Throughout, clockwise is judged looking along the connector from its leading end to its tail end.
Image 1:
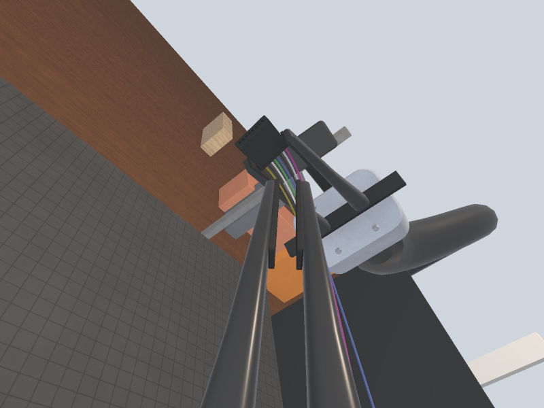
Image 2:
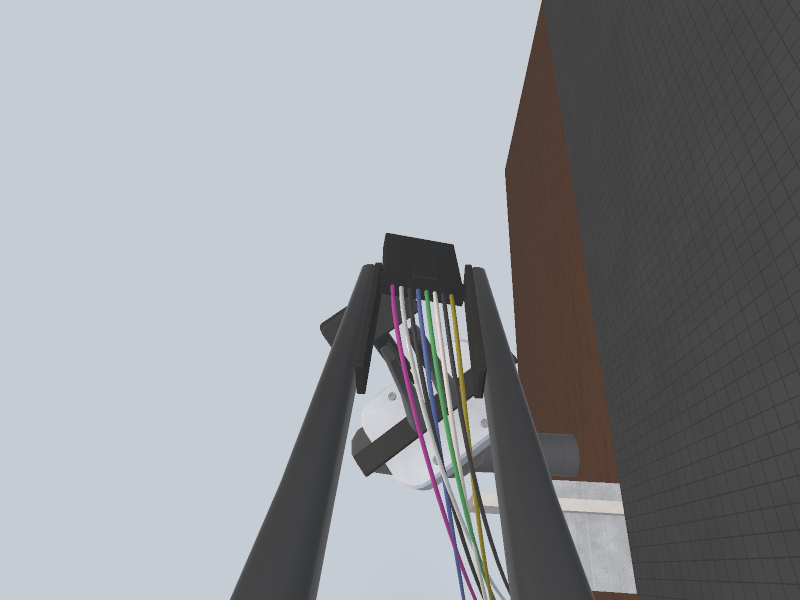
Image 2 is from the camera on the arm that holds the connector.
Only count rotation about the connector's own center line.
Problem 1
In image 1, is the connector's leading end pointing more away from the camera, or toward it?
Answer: toward
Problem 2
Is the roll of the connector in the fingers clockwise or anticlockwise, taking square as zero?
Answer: anticlockwise
